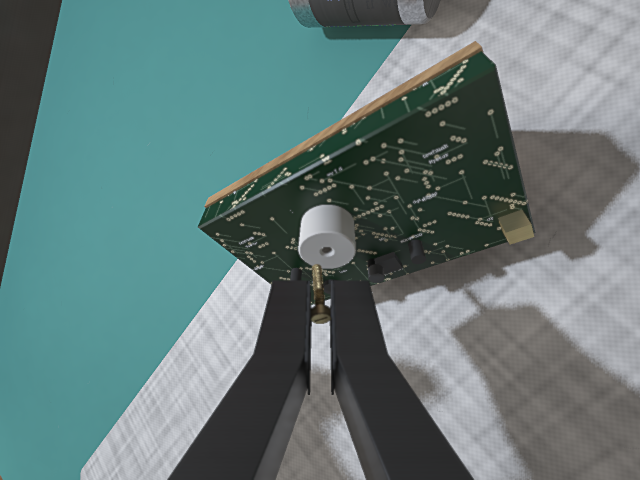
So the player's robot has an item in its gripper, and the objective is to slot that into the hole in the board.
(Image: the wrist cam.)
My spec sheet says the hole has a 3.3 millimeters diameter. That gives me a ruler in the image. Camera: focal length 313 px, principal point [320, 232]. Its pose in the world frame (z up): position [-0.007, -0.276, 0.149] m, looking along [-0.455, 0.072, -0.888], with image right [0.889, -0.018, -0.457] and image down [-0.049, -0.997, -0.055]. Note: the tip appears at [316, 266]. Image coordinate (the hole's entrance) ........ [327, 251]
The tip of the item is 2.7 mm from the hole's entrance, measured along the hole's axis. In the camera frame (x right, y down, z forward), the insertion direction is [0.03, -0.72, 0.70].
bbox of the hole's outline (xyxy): [321, 248, 332, 255]
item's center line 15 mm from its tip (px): [320, 308]
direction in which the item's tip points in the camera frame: [-0.07, -0.69, 0.72]
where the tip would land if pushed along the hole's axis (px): [317, 260]
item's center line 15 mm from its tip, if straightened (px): [314, 309]
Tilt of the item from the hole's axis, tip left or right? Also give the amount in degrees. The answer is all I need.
left, 6°
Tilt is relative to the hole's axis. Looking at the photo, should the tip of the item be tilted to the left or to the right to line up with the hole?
To the right.
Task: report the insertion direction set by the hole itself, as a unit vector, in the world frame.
[-0.25, 0.76, -0.59]
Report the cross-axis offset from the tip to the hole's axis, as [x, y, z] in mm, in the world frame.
[4.2, 2.5, 1.4]
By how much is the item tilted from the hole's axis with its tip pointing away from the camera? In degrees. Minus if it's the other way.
2
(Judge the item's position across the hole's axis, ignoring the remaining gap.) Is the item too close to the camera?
No.
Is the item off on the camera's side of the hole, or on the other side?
the other side
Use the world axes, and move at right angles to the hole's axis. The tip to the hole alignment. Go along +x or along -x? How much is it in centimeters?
+x, 0.42 cm
